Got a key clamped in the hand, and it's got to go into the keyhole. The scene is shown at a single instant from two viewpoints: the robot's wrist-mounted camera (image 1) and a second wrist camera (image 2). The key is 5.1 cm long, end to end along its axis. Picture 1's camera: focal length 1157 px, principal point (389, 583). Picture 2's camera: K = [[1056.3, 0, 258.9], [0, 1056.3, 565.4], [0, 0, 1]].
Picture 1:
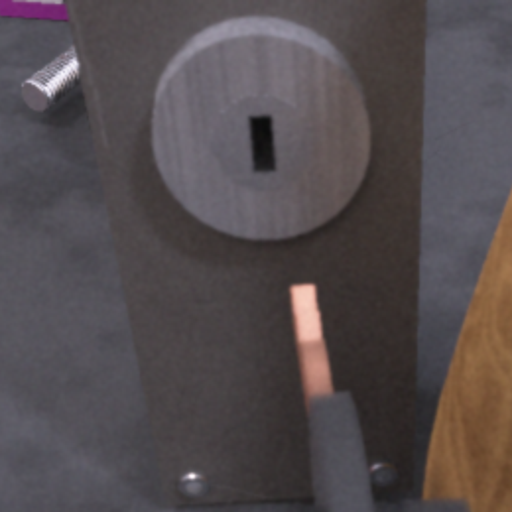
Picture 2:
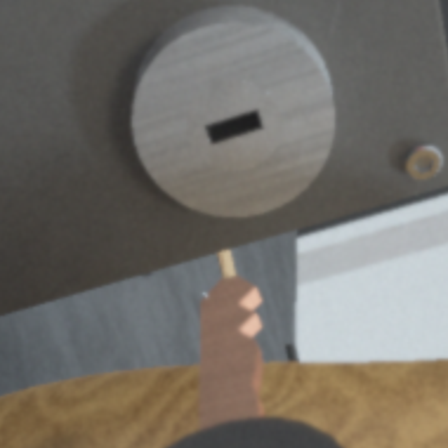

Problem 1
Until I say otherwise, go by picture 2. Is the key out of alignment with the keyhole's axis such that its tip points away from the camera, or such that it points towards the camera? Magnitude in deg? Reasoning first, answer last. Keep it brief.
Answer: If it were straight, the key would be seen about 36° from end-on
It's seen about 40° from end-on
Its back end leans 40 - 36 = 4° away from the camera, so its tip points towards the camera
=> 4° towards
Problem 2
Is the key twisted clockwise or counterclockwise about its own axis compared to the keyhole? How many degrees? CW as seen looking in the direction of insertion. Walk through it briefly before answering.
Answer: Across its tip, its midline runs from (223, 286) to (239, 282)
Matched to the keyhole, that would run from (223, 286) to (239, 282)
So it's rolled about 0°
=> 0°
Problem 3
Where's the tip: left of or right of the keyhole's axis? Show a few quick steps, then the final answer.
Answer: Tip at (231, 284), keyhole at (234, 127)
Gap along the axis ≈ 29.6 mm
Pushed straight in, it lands at (228, 155)
Its miss has a component of 7.0 px left
Scale that way ≈ 7.27 px/mm
Offset = 7.0 / 7.27 = 1.0 mm
=> Left
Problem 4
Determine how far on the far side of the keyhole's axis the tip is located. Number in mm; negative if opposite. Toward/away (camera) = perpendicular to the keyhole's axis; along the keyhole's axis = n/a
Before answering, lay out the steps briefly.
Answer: Picture 2: tip at (231, 284), keyhole at (234, 127)
Picture 1: tip at (301, 294), keyhole at (262, 144)
Let g be the gap along the axis, d the offset away from picture 2's camera, and s the offset to the right in picture 2
s ≈ -1.0 mm
In picture 2 it looks 17.6 mm out along the axis: 0.47 g + 0.88 d + 0.01 s = 17.6
In picture 1 it looks 3.8 mm across the axis (right is positive): 0.97 d + 0.24 s = 3.8
Solving: g = 29.7 mm, d = 4.2 mm
=> 4.2
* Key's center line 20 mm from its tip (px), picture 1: (322, 415)
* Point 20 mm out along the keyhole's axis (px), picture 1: (265, 231)
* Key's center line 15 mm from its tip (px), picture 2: (232, 372)
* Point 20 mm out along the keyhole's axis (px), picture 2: (237, 208)
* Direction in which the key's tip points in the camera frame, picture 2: [-0.02, -0.82, 0.58]
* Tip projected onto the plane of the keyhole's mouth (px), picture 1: (292, 158)
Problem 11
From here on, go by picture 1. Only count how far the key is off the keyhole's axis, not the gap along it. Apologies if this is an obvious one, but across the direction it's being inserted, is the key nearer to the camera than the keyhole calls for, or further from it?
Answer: further
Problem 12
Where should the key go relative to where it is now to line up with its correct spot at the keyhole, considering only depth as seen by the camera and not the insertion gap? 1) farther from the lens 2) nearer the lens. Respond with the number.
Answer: 2
